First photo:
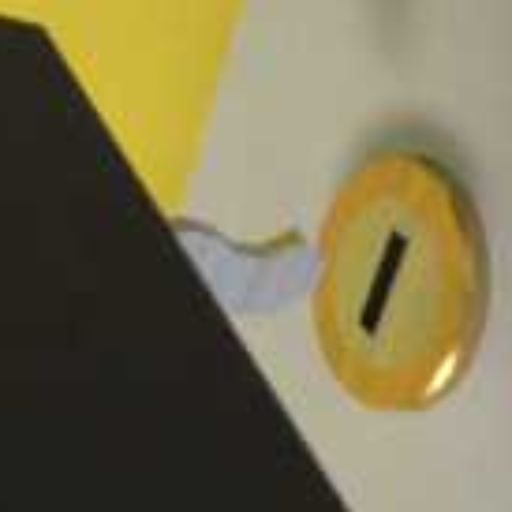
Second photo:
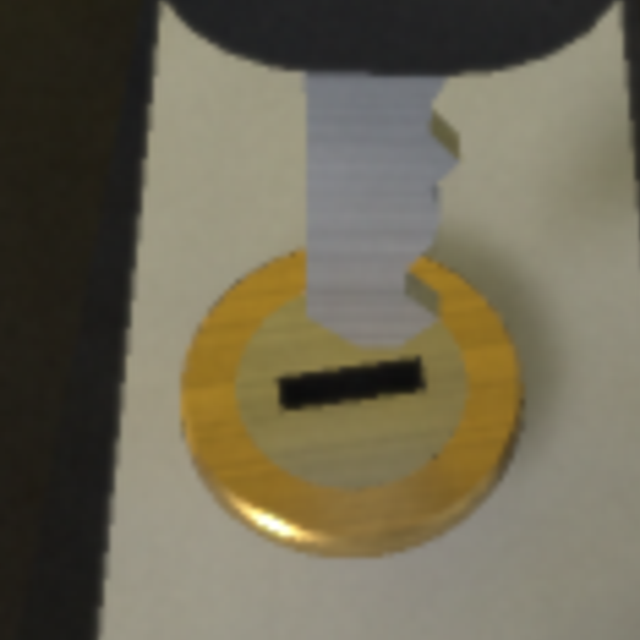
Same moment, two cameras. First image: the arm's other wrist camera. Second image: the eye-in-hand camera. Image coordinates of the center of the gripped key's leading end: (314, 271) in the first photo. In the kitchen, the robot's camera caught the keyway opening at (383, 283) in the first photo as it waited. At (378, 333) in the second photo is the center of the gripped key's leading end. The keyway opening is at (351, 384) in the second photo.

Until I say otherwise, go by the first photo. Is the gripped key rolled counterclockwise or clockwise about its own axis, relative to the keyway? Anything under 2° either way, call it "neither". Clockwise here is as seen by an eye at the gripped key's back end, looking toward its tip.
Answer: Clockwise
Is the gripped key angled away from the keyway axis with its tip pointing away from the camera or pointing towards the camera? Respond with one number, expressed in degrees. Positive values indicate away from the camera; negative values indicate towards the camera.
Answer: -2
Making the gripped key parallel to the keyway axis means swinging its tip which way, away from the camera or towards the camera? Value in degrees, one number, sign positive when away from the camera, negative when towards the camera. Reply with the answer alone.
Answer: 2
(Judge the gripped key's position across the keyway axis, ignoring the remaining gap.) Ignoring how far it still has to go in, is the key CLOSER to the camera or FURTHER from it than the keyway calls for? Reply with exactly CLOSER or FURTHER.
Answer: CLOSER
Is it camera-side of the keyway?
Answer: Yes.
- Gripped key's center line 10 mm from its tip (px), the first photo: (207, 261)
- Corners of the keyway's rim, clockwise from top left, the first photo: (393, 227), (409, 241), (373, 338), (358, 322)
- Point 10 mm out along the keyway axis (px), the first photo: (282, 278)
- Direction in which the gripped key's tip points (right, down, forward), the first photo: [0.93, 0.09, 0.36]
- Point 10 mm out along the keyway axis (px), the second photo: (349, 300)
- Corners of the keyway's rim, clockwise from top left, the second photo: (276, 377), (420, 356), (427, 391), (281, 412)
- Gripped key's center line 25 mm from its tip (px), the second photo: (386, 70)
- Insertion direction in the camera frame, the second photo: [0.00, 0.62, 0.78]
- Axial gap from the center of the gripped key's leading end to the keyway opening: 8.2 mm
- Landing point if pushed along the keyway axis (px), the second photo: (379, 400)
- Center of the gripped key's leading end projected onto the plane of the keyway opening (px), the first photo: (398, 275)
